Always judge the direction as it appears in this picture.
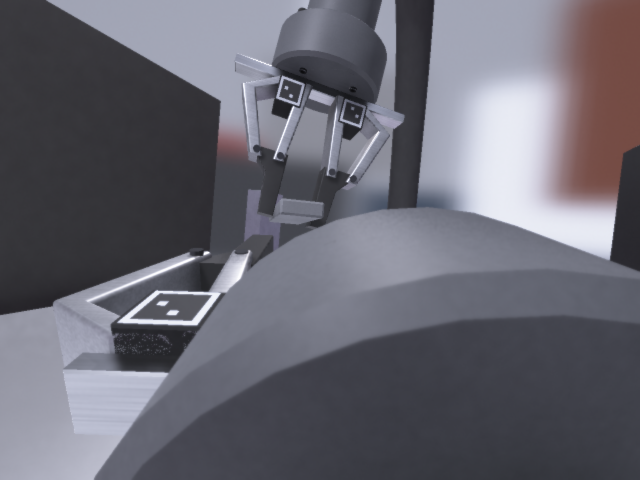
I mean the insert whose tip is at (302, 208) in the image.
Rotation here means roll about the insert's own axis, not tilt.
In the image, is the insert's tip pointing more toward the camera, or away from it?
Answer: toward
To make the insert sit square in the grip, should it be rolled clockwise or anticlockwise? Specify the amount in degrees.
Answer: 10° clockwise
